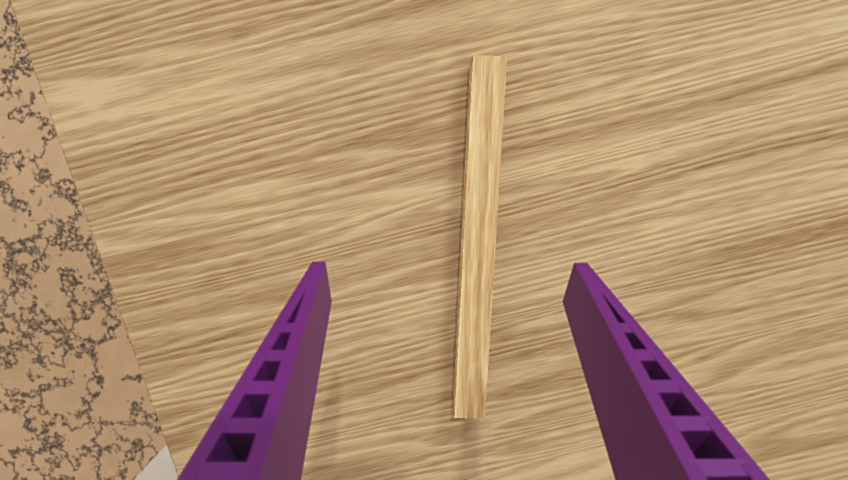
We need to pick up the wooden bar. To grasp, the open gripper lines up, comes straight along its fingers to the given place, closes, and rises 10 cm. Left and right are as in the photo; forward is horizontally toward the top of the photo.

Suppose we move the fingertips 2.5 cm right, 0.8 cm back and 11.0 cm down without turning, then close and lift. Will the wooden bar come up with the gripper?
Yes.
